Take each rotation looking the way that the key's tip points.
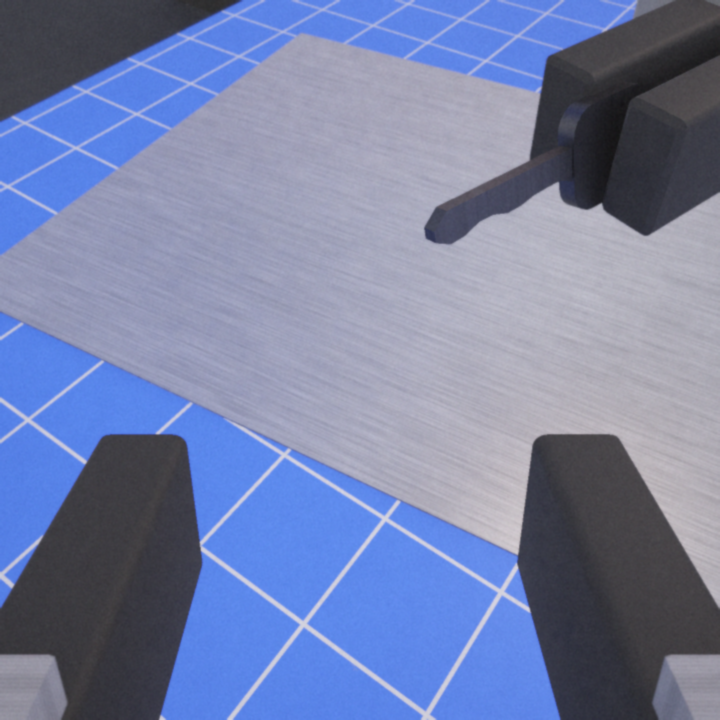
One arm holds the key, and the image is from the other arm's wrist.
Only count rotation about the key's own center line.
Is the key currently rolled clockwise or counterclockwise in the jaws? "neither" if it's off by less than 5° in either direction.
Clockwise
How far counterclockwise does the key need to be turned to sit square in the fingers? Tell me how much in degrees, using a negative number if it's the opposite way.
16
